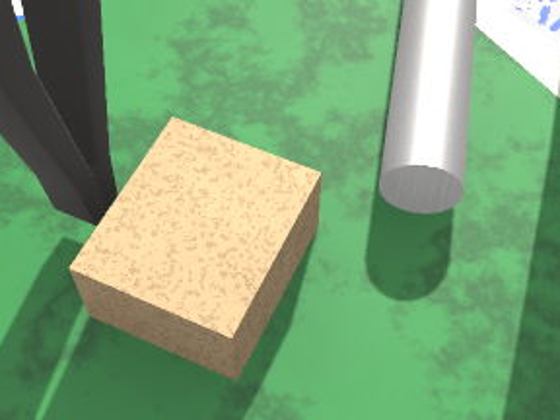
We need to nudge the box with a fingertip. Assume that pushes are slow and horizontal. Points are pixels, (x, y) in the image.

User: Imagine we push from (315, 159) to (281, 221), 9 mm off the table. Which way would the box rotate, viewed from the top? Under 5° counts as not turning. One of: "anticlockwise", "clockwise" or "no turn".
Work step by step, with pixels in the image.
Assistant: In the image, it goes mostly down.
The center of mass is at (203, 245). Projected to the push's height, it's at (205, 256).
The push's line passes right of the center of mass.
Pushing down, right of the center of mass, turns it clockwise.
Answer: clockwise
